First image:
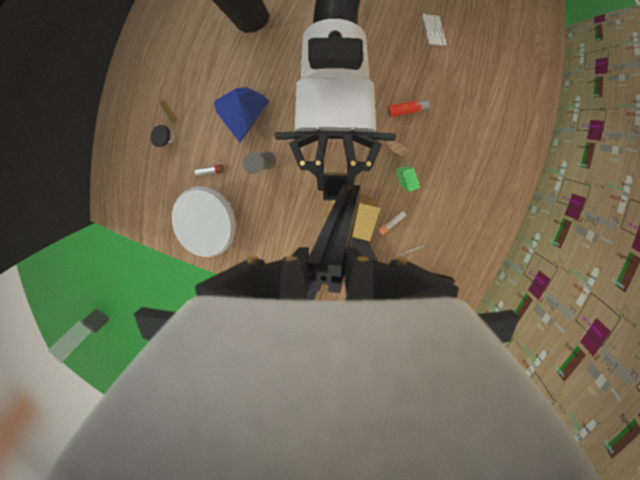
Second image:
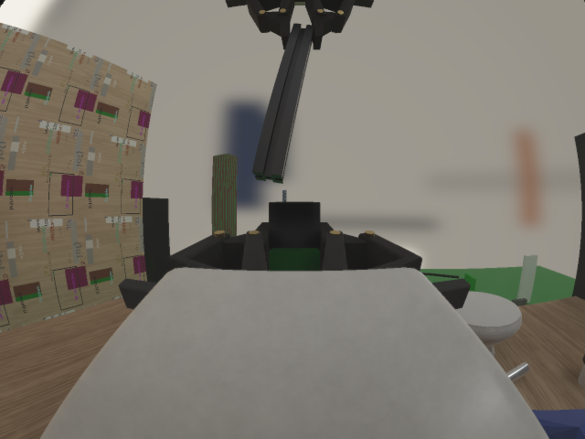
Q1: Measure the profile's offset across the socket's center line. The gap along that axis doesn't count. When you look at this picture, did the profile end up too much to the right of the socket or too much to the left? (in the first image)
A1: right
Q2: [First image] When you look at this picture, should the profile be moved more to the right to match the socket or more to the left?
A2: left
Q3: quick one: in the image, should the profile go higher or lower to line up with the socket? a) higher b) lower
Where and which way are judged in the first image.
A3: a
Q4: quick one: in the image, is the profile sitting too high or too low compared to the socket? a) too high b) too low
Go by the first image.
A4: b
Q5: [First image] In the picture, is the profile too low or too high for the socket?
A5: It's too low in the picture.
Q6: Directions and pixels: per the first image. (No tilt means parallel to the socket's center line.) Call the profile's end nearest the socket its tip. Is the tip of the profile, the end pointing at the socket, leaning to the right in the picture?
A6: Yes
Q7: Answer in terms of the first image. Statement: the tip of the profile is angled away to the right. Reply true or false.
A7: true
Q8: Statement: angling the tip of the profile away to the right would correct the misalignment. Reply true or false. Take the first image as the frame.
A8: false
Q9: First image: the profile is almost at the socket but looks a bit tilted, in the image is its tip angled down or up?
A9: its tip is angled up.
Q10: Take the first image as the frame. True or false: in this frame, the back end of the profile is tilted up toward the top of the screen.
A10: False
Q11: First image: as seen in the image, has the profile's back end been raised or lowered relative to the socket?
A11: it's been lowered.
